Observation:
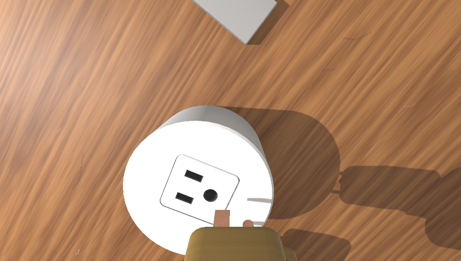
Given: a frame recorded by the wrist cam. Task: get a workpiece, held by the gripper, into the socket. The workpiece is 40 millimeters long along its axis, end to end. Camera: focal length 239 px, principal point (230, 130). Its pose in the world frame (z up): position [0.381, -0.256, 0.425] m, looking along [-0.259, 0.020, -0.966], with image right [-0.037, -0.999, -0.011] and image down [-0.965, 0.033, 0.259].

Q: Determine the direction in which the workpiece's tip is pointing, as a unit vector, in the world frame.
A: [0.00, 0.00, -1.00]
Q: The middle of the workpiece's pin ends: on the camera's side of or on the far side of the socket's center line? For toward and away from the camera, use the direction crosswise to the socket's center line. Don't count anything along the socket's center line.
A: Far side
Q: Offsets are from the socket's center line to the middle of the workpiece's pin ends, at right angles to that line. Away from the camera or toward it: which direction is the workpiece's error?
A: Away from the camera.
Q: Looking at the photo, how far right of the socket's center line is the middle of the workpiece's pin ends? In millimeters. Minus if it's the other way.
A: 18
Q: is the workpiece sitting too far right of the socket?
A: yes
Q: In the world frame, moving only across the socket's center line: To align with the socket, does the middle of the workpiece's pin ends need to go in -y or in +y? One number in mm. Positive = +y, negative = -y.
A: 17
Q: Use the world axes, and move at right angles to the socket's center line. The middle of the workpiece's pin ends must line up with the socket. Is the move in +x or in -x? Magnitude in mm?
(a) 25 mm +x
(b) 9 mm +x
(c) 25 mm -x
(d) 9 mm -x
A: b
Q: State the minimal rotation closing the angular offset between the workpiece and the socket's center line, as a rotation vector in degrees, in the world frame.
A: [0, 0, 0]
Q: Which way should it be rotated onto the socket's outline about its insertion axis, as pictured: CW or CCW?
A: CW
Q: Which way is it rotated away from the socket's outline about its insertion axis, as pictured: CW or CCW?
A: CCW
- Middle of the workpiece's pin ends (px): (234, 223)
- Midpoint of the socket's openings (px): (199, 191)
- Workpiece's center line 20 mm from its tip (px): (234, 259)
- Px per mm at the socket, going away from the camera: 1.9
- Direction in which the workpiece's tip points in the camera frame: [0.01, -0.26, 0.97]
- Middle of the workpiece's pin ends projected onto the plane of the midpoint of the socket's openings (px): (234, 207)
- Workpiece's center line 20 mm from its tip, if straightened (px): (234, 259)
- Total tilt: 0 degrees
